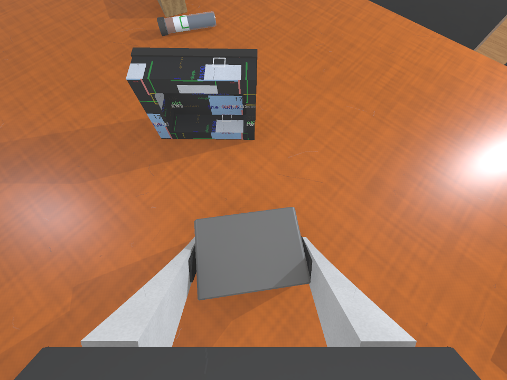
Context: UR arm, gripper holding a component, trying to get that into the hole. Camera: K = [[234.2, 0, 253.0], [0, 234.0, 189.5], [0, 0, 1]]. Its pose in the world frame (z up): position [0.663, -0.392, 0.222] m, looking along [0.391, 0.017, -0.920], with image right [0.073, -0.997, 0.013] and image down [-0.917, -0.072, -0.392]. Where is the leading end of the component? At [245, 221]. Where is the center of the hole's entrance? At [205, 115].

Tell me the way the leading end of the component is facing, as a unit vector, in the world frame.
[0.98, 0.21, 0.01]

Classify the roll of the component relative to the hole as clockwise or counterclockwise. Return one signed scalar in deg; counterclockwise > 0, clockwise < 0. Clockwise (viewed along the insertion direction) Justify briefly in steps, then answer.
Across its leading end, its midline runs from [201, 227] to [288, 215]
Matched to the hole, that would run from [201, 227] to [288, 215]
So it's rolled about 0°
Answer: 0

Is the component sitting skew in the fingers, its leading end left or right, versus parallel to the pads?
Left

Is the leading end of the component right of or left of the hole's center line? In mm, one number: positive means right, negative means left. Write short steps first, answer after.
Leading end at [245, 221], hole at [205, 115]
Gap along the axis ≈ 71.9 mm
Pushed straight in, it lands at [247, 124]
Its miss has a component of 42.5 px right
Scale that way ≈ 1.43 px/mm
Offset = 42.5 / 1.43 = 29.7 mm
Answer: 29.7

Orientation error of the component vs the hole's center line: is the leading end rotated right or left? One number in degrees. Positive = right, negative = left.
-8

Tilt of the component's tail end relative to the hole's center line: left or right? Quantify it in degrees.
Right, 8 degrees

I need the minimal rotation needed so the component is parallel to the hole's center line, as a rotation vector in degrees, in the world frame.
[0, 1, -8]

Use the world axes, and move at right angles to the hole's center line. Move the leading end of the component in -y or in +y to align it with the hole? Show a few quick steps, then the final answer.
Move right ≈ -29.6 mm, along [0.07, -0.99, -0.13]
Move away from the camera ≈ -6.0 mm, along [-0.01, 0.13, -0.99]
y: -29.6 × -0.99 + -6.0 × 0.13 = 28.5 mm
Answer: +y

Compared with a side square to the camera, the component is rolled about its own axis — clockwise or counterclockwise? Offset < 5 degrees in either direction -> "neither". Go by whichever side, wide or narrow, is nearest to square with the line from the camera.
neither

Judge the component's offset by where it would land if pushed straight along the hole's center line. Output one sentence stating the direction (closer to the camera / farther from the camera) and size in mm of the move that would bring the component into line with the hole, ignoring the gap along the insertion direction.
Move it 6.0 mm closer to the camera.

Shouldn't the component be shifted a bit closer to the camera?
Yes

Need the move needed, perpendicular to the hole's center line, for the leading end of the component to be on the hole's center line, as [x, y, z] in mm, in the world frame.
[-2.0, 28.5, 9.8]

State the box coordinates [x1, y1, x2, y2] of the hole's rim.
[153, 92, 246, 132]

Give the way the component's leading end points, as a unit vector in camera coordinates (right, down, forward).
[-0.14, -0.92, 0.38]

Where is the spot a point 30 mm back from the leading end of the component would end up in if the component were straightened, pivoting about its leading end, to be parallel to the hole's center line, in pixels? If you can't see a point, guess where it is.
[244, 274]

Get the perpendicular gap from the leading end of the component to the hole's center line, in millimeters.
30.2 mm
